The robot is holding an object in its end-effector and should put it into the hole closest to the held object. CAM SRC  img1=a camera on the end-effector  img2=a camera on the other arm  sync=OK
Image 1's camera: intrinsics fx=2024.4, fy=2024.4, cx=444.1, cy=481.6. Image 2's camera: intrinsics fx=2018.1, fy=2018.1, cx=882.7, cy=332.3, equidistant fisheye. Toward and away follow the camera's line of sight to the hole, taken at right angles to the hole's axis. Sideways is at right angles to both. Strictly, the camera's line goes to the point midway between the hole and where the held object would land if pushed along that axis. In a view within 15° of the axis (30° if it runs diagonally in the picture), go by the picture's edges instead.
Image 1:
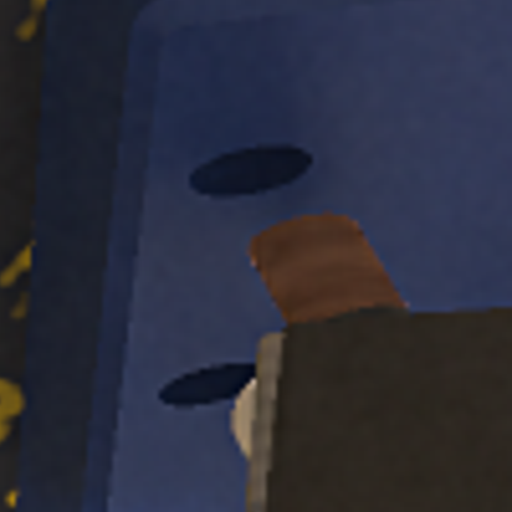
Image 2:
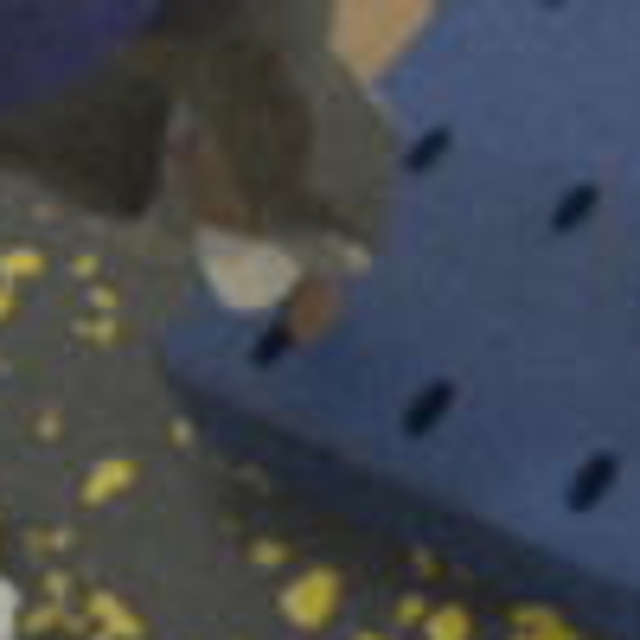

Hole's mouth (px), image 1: [251, 171]
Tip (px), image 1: [301, 235]
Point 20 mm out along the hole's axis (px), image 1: [344, 354]
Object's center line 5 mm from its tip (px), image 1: [324, 275]
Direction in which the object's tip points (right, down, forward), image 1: [-0.41, -0.72, 0.56]
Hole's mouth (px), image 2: [276, 340]
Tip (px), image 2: [317, 320]
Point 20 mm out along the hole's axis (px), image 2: [243, 249]
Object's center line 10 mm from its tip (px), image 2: [298, 273]
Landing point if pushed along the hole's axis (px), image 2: [322, 332]
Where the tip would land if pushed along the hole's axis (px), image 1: [289, 210]
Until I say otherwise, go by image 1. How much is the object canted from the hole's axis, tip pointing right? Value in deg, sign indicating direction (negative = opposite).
-2
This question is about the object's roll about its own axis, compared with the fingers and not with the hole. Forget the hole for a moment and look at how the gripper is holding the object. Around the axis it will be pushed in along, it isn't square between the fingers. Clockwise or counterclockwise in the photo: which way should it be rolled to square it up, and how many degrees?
counterclockwise, 15 degrees
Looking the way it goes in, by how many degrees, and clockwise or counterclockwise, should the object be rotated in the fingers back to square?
It should be rotated 15° counterclockwise back to square.
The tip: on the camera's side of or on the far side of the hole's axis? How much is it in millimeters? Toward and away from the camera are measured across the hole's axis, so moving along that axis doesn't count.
6.4 mm to the far side
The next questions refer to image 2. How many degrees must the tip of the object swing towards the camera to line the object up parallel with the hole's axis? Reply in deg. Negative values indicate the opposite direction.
-3
